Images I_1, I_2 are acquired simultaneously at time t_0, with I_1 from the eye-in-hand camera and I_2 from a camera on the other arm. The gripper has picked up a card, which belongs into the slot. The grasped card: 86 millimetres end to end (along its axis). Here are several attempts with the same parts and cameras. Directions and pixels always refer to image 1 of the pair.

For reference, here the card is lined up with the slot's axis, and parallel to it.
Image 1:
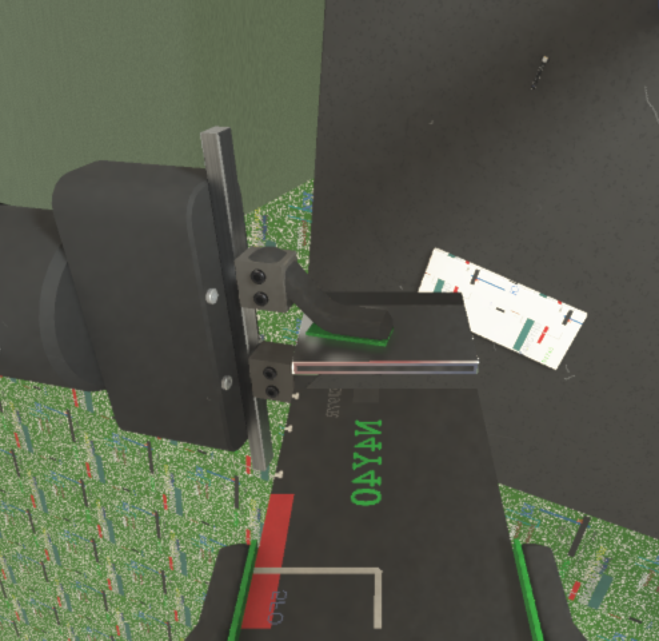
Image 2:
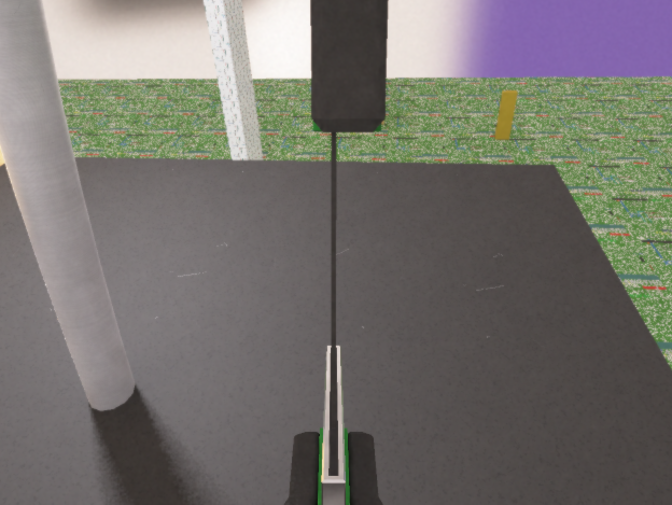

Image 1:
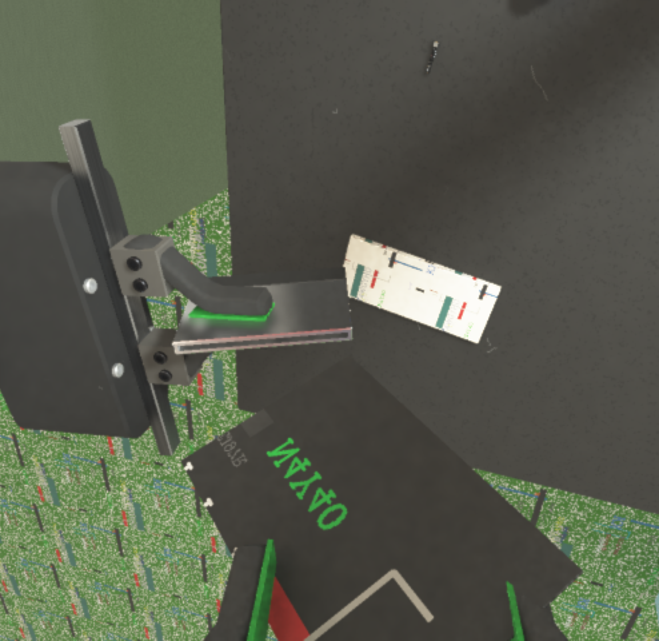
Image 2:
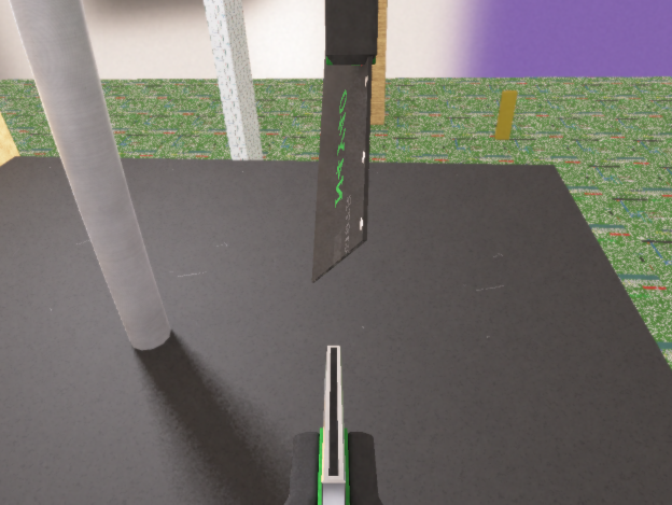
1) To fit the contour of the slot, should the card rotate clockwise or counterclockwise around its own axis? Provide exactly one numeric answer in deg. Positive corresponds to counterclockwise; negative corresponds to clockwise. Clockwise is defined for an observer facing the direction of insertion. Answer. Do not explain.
-12

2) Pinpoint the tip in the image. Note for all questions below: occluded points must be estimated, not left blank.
(269, 405)

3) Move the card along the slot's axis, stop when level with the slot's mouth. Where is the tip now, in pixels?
(276, 340)

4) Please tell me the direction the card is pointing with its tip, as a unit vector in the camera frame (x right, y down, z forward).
[-0.57, -0.45, 0.69]

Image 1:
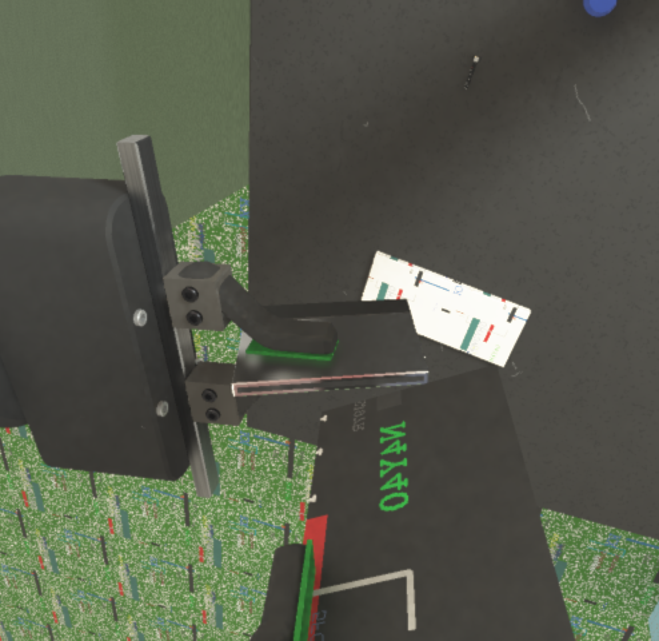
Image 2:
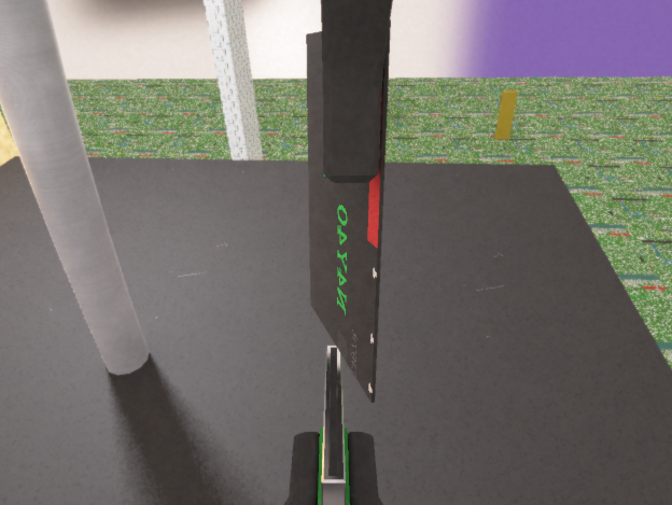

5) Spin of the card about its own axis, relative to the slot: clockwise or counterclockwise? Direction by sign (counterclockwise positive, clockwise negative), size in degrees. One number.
19

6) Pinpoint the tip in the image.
(407, 389)

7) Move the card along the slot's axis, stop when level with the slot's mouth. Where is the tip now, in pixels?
(405, 382)

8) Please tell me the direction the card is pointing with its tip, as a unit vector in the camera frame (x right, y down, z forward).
[0.00, -0.51, 0.86]

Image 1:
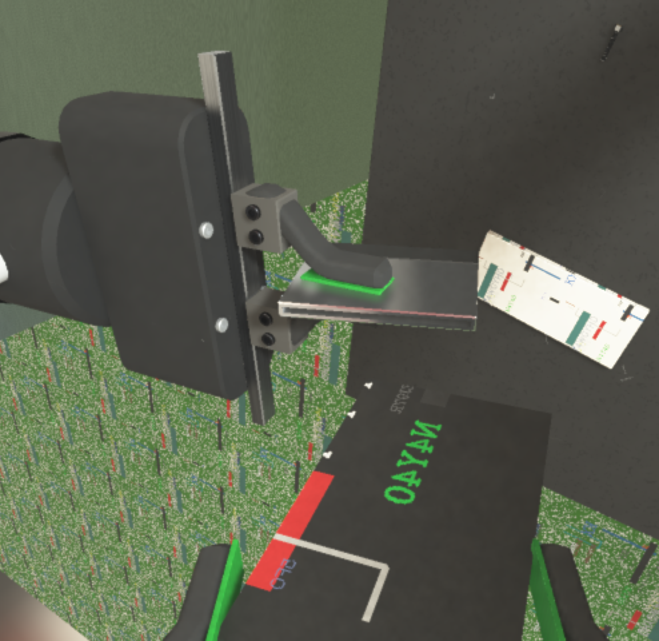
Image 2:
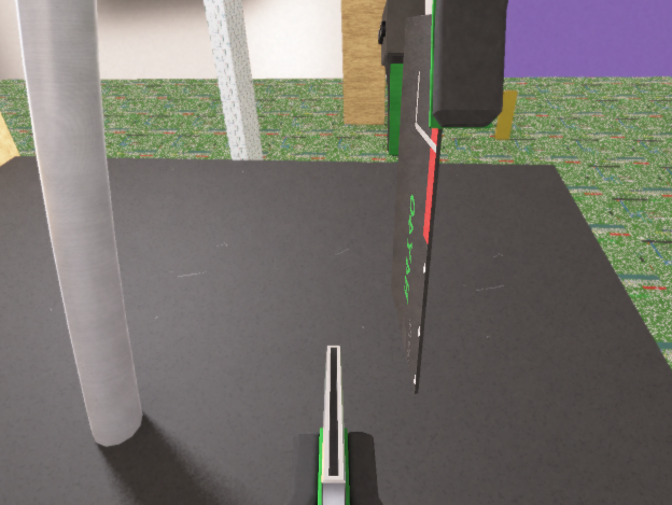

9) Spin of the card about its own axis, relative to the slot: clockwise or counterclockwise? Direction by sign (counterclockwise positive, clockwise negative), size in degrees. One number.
0

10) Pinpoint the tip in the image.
(456, 395)

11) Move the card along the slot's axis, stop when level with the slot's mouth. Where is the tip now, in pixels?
(457, 383)

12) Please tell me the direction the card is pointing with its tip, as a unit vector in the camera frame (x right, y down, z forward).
[0.31, -0.48, 0.82]

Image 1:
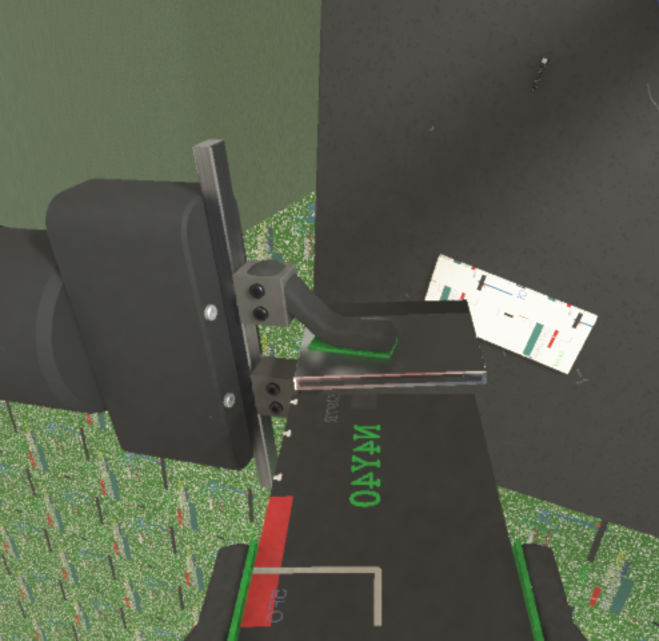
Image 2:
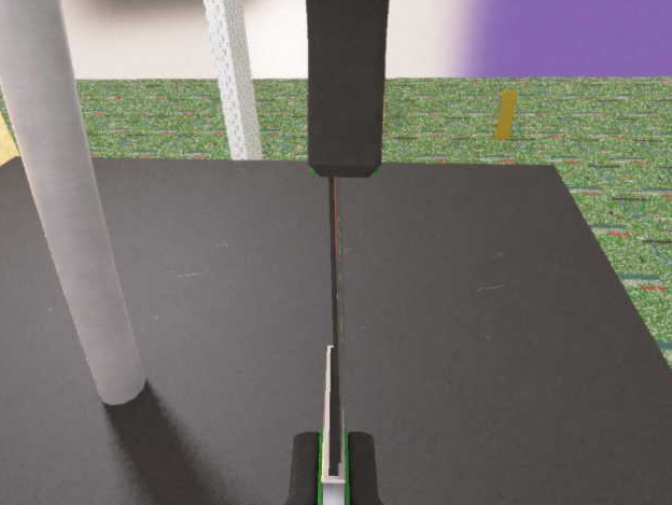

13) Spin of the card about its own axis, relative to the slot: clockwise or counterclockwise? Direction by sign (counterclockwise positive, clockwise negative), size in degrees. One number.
-2

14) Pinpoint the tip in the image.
(383, 395)

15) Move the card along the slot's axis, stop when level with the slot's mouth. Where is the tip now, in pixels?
(383, 386)

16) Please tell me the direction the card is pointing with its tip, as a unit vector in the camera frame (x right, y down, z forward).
[-0.01, -0.48, 0.88]

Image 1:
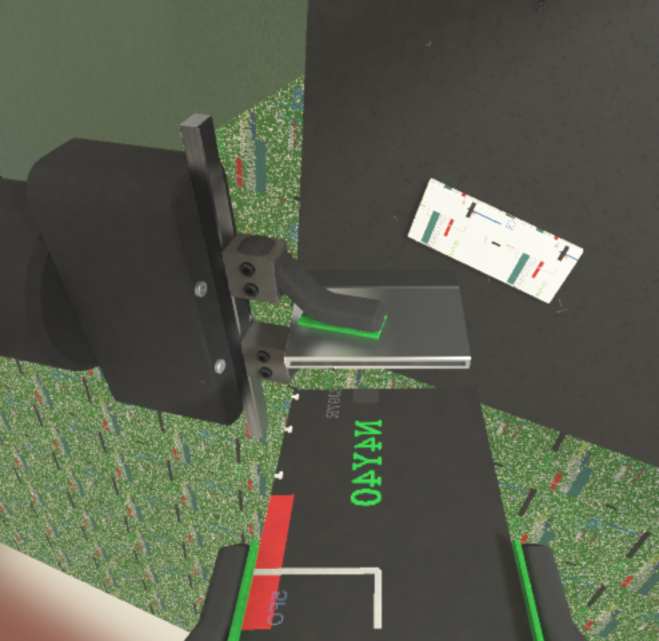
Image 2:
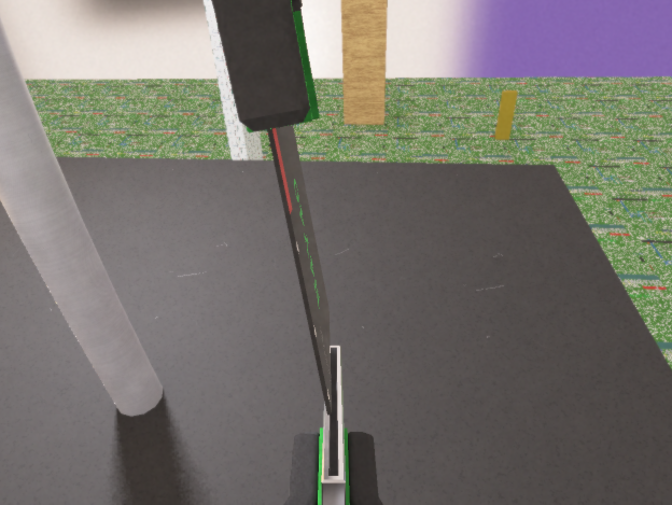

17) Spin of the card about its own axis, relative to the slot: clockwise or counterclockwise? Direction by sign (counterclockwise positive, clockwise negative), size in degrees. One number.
1

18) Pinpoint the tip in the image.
(385, 389)

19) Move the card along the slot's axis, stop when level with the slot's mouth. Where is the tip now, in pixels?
(385, 360)

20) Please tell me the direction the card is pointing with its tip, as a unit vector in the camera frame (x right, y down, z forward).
[0.00, -0.51, 0.86]
